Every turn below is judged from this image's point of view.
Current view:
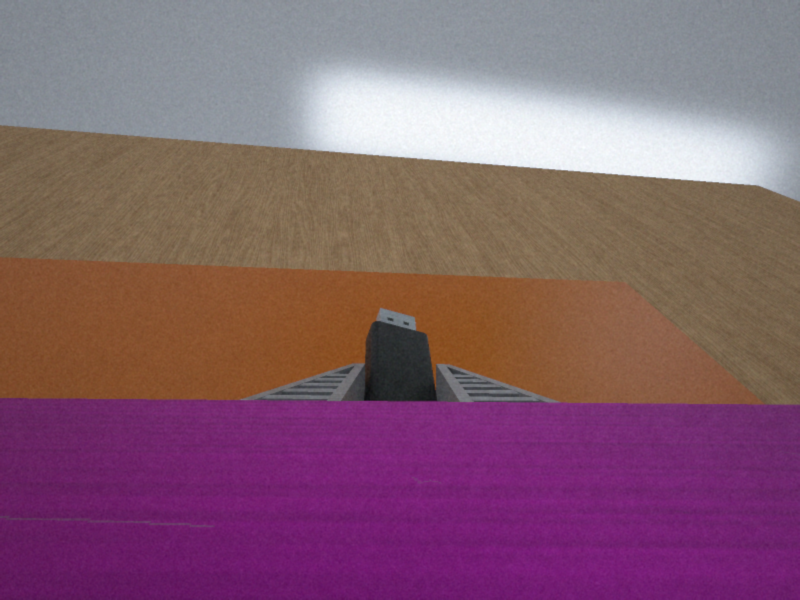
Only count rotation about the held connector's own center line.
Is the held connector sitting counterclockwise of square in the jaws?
No

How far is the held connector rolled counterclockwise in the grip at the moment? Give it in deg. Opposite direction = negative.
-18

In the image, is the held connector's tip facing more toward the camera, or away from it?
Away
